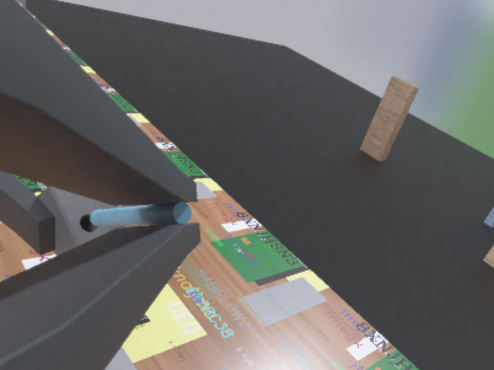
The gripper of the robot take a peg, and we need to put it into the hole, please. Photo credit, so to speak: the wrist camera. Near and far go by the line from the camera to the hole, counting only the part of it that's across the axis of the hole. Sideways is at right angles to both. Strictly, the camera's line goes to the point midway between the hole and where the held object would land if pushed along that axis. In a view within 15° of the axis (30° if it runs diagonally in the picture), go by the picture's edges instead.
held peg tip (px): [98, 218]
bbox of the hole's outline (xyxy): [80, 214, 98, 232]
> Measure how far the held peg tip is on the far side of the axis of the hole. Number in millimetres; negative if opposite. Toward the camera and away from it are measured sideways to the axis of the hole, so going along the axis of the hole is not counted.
-0.2
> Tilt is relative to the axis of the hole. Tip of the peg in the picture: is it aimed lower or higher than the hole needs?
higher
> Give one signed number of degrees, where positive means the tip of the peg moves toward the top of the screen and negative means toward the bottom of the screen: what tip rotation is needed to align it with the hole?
-9
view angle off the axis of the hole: 24°
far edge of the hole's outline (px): [97, 219]
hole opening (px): [89, 223]
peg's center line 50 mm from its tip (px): [168, 213]
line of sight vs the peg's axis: 23°
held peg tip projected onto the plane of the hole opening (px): [88, 222]
